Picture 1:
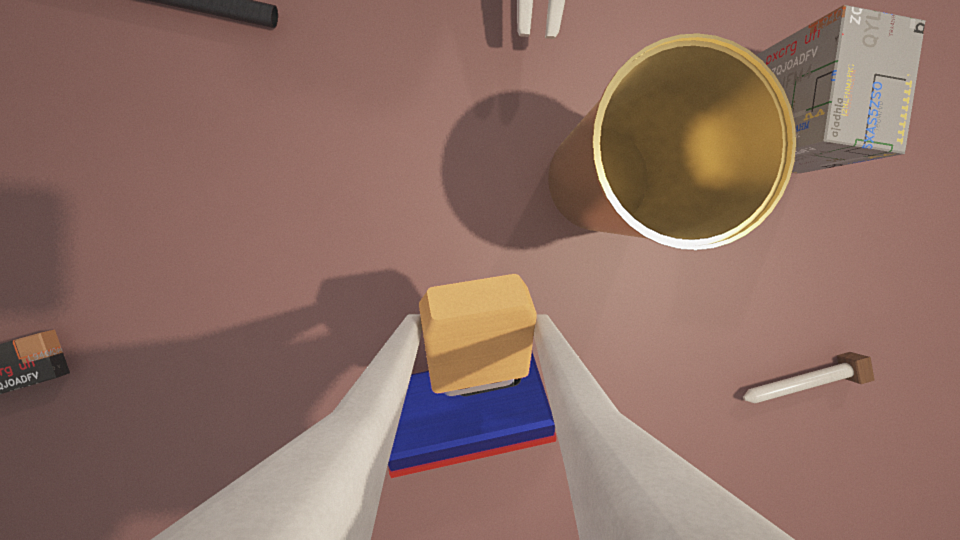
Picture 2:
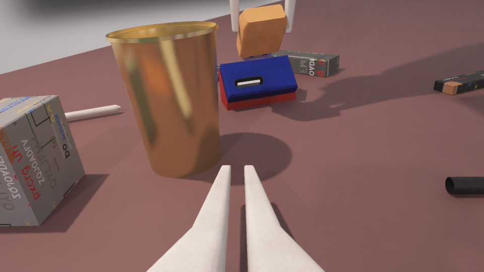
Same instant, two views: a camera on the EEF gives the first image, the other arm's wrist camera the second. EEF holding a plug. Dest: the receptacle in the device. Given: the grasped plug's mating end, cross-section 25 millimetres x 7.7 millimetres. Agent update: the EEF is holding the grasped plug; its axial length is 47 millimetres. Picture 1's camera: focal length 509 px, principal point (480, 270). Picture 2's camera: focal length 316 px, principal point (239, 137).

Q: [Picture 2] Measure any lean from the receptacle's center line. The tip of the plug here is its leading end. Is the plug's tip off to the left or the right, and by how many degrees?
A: The right, 3°

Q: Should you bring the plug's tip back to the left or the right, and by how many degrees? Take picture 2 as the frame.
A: The left, 3°

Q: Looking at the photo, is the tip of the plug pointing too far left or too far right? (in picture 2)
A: It's pointing too far right.

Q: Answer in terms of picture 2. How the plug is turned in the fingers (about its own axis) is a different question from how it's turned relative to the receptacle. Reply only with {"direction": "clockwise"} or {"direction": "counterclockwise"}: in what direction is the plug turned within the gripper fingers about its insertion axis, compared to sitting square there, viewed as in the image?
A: {"direction": "counterclockwise"}

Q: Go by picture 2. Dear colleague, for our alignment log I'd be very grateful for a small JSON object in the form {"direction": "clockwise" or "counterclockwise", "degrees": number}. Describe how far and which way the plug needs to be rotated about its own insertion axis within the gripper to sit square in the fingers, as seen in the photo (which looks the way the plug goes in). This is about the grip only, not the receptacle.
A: {"direction": "clockwise", "degrees": 12}

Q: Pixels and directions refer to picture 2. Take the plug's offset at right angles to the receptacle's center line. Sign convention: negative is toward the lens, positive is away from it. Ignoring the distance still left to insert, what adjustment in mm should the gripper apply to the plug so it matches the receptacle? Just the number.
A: -12.5

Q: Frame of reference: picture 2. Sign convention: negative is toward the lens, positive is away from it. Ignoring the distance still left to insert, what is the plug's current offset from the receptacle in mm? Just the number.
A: 12.5
